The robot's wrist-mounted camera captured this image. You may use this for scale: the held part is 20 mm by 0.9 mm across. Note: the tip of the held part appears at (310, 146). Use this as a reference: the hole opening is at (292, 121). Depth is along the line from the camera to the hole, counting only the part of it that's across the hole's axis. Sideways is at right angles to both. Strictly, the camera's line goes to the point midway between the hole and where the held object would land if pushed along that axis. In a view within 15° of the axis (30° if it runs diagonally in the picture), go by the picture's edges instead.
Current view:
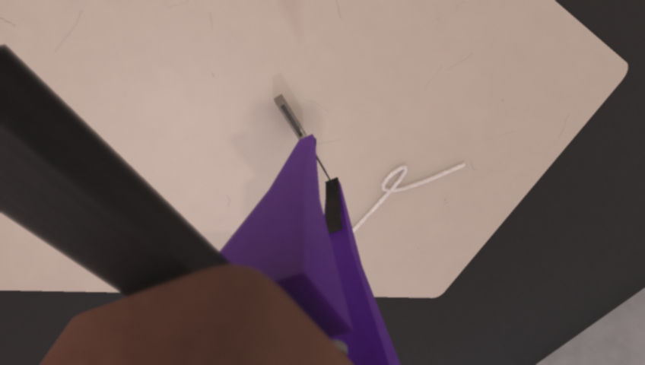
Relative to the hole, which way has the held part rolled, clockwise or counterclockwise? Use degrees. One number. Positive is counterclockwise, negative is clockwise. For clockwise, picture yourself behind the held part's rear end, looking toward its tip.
-2
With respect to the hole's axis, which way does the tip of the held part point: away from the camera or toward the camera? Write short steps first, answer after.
If it were straight, the held part would be seen about 31° from end-on
It's seen about 25° from end-on
Its rear end leans 31 - 25 = 6° toward the camera, so its tip points away from the camera
Answer: Away
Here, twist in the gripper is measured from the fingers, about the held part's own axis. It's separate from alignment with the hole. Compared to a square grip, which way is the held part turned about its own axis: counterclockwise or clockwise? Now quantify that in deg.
0°
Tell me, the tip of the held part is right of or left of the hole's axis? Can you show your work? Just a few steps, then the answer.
Tip at (310, 146), hole at (292, 121)
Gap along the axis ≈ 30.7 mm
Pushed straight in, it lands at (297, 121)
Its miss has a component of 3.8 px right
Scale that way ≈ 1.82 px/mm
Offset = 3.8 / 1.82 = 2.1 mm
Answer: Right
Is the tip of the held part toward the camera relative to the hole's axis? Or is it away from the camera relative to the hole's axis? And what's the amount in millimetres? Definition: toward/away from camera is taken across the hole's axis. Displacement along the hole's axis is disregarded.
1.4 mm away
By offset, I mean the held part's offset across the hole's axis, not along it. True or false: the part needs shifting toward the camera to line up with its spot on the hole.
True
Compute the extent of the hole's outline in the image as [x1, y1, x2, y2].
[280, 104, 303, 137]
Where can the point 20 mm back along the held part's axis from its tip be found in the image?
(321, 164)
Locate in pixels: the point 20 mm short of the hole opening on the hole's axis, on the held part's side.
(300, 136)
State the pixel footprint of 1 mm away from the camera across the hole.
1.7
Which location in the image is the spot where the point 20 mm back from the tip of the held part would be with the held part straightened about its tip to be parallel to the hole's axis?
(322, 168)
